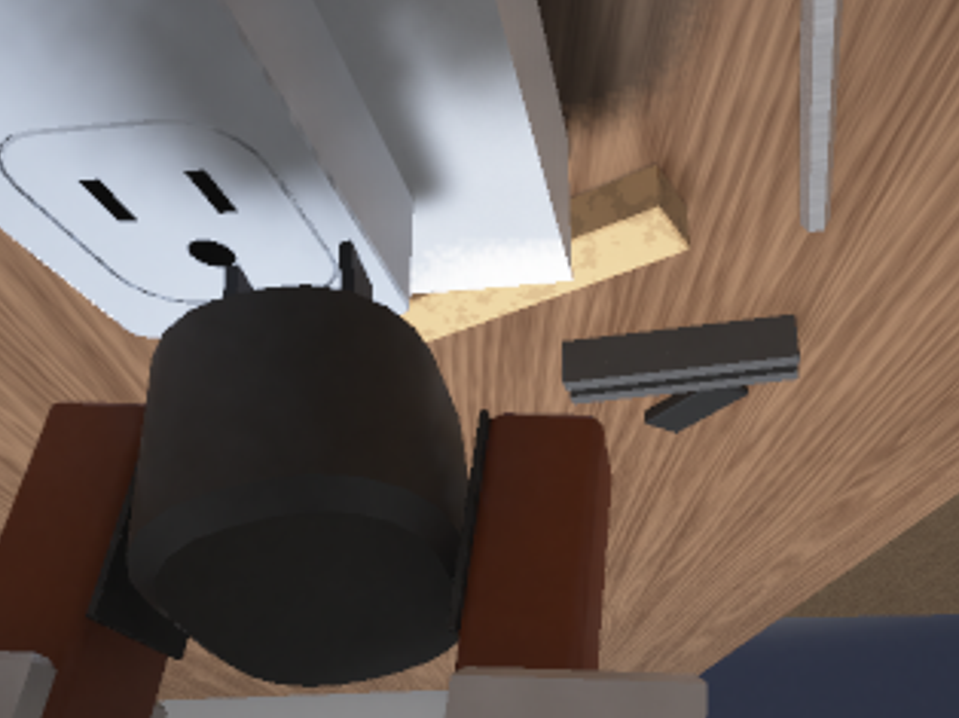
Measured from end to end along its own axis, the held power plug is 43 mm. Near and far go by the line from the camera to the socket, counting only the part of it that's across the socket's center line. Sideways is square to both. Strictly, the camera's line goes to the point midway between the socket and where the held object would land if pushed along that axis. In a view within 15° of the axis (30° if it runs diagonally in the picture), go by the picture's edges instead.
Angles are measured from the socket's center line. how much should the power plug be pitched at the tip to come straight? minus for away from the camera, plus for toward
+18.7°
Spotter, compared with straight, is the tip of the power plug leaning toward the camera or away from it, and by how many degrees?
Away from the camera, 18.7°
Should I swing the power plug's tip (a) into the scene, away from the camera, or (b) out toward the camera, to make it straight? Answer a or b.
b
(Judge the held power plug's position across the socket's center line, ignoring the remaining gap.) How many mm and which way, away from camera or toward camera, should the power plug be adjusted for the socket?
10 mm away from the camera.
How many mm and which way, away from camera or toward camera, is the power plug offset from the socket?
10 mm toward the camera.
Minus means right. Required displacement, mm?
15 mm
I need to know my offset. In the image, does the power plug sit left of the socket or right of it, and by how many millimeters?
Right of it, 15 mm
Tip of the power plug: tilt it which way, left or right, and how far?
2.1° to the right
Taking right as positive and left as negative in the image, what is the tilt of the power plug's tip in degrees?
-2.1°
